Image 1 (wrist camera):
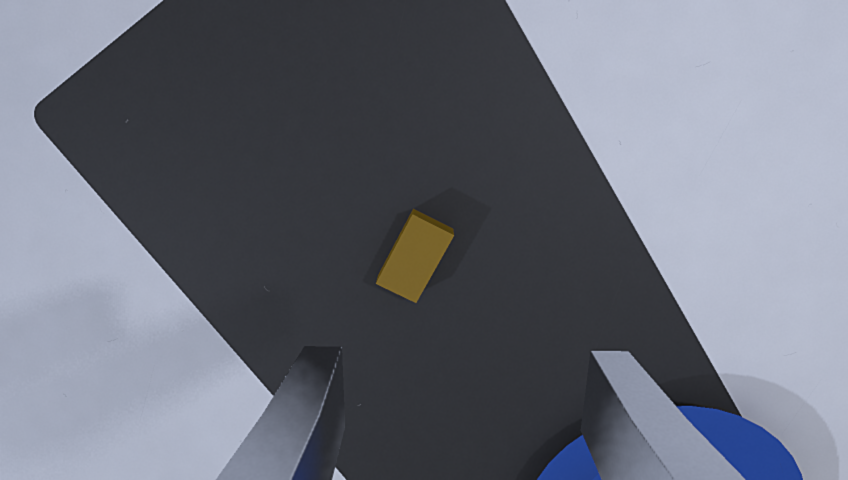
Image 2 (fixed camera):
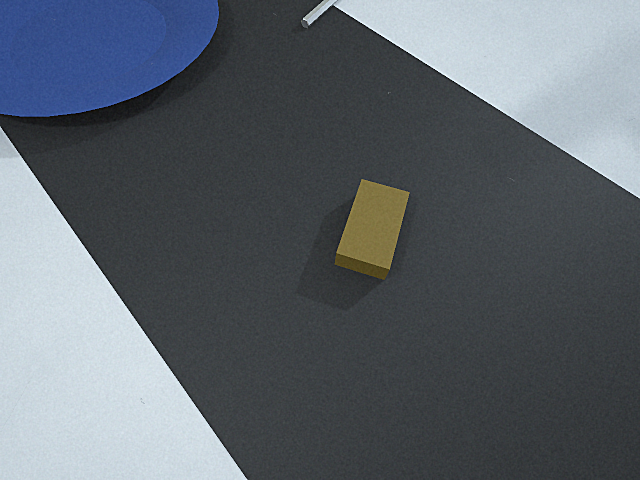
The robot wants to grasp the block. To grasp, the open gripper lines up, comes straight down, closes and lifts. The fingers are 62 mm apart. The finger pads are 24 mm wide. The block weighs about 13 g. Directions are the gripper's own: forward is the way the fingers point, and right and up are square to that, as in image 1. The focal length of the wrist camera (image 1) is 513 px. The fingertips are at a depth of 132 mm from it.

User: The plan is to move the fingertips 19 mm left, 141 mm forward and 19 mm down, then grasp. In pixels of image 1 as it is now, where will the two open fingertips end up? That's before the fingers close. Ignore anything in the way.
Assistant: (352, 265) and (469, 267)

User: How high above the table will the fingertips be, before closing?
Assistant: 20 mm

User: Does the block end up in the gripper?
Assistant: No

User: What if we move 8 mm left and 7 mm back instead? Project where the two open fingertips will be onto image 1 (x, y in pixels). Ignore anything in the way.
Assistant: (303, 405) and (559, 409)

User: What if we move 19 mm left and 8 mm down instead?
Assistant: (271, 412) and (508, 416)

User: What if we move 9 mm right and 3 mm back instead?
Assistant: (379, 395) and (626, 399)

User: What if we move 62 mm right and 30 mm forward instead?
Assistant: (559, 336) and (758, 339)

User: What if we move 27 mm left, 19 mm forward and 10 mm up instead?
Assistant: (258, 318) and (475, 322)

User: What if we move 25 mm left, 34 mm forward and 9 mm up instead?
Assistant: (281, 300) and (477, 303)
